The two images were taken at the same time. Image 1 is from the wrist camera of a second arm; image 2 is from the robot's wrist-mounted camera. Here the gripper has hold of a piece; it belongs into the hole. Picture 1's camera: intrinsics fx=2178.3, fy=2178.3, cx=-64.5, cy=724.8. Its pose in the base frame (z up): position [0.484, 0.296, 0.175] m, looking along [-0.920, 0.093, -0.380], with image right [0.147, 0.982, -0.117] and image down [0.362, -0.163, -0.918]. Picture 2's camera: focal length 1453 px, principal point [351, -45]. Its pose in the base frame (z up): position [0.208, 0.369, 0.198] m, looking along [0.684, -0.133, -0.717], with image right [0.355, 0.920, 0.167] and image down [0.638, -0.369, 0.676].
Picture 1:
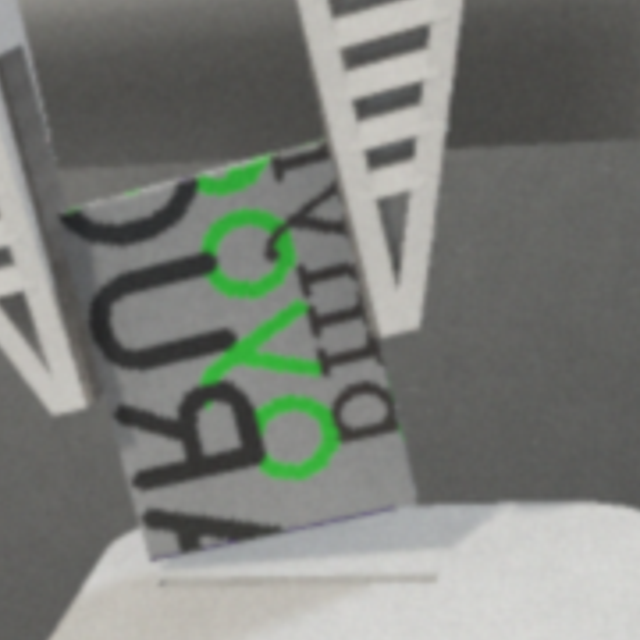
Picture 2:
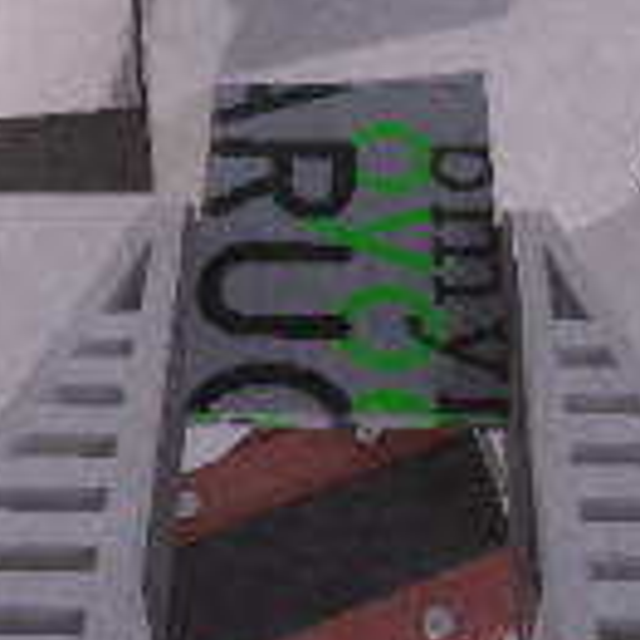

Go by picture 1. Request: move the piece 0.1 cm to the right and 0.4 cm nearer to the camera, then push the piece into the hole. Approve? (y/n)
No. Tilt the piece's back end 10° to the right, pivoting on its leading end. Turn it 3° clockwise, as seen from its back end. Then make that move, and guide it straight in.
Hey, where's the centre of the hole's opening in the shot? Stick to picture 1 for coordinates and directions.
[295, 580]
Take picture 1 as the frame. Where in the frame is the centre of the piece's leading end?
[281, 531]
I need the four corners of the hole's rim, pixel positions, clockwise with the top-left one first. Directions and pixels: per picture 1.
[161, 578], [438, 573], [436, 582], [156, 587]
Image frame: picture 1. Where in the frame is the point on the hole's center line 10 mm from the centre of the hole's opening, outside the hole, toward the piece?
[289, 470]
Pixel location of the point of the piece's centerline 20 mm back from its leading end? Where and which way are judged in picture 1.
[227, 314]
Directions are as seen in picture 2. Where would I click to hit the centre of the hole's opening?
[358, 90]
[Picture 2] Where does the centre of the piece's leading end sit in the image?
[350, 91]
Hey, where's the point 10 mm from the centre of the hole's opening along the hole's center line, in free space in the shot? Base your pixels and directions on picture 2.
[378, 175]
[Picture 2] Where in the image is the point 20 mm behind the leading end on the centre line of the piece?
[347, 281]
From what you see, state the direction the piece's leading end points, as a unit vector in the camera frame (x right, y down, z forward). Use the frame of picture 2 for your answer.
[0.01, -0.67, 0.74]
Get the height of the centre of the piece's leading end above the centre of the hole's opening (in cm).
0.3
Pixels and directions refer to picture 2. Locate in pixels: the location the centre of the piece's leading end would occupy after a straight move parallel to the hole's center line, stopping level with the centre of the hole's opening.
[344, 63]
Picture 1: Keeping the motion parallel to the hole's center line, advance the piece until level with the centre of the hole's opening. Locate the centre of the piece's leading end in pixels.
[283, 566]
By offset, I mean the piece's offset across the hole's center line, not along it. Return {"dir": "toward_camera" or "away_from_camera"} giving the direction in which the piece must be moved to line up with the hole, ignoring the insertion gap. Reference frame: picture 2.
{"dir": "away_from_camera"}
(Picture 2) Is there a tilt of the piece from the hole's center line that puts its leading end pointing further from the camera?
yes
